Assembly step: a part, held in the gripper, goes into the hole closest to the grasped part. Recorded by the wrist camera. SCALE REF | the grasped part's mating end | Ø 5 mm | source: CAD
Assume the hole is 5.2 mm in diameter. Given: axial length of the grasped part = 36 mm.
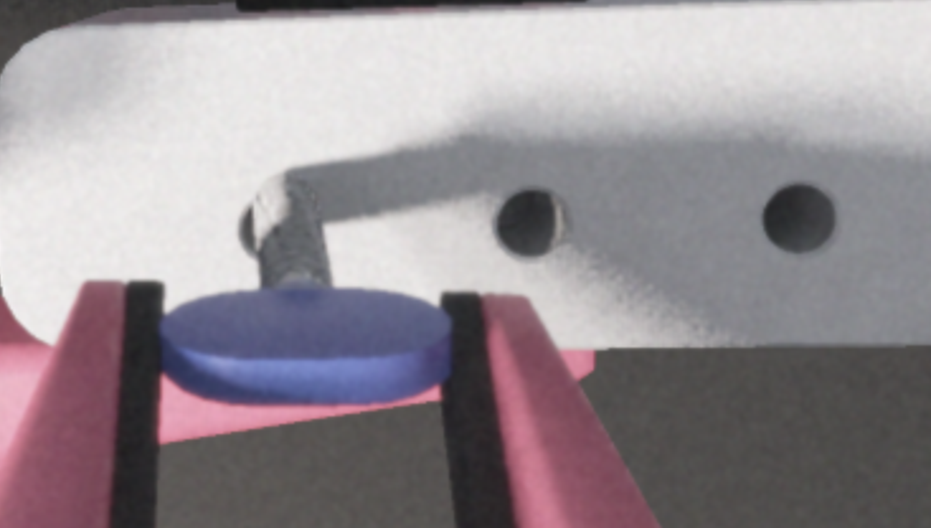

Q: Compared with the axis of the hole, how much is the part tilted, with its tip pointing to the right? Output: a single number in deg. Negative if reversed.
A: -2
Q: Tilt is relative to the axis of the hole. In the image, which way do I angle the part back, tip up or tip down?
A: Tip down
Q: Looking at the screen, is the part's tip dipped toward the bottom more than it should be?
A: No
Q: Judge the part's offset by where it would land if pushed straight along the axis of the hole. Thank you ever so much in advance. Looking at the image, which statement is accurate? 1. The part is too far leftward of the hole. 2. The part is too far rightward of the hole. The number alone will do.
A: 2
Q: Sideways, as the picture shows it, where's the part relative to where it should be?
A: Too far right
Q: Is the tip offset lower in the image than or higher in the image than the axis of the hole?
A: Higher
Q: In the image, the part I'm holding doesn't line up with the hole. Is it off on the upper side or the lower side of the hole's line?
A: upper
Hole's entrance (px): [276, 229]
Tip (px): [285, 202]
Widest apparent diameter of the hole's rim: 68 px
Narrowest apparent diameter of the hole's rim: 66 px
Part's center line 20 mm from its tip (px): [297, 291]
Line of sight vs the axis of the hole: 9°
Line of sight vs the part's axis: 17°
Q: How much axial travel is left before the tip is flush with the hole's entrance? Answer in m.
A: Hard to tell from nearly end-on: about 0.000 to 0.008 m. A side view would settle it.
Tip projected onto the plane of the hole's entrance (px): [285, 200]
